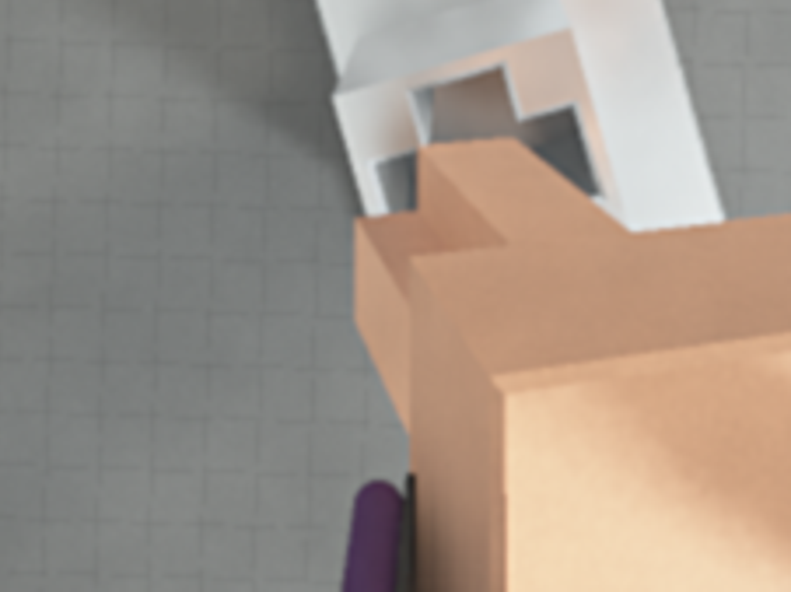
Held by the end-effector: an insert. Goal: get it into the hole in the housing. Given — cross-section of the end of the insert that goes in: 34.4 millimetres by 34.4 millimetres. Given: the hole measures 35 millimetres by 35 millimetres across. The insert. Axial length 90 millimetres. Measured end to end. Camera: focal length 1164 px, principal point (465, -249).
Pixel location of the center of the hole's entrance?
(486, 181)

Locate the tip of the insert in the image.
(466, 256)

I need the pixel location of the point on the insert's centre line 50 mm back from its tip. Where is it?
(593, 414)

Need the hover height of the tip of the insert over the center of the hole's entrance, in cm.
1.74 cm

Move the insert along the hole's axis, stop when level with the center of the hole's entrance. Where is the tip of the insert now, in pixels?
(467, 212)

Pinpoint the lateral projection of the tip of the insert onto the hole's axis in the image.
(488, 222)

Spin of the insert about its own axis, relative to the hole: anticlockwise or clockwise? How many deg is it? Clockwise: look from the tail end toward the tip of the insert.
Clockwise, 16°

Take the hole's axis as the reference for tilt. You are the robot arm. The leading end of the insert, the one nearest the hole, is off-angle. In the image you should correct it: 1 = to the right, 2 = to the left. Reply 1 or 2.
1

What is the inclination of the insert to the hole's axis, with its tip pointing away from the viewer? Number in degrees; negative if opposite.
3

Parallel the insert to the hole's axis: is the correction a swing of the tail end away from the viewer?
Yes

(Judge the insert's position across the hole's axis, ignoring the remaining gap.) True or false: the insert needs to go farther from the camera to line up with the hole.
False

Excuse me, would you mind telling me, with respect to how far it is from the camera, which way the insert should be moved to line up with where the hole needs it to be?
Nearer the camera
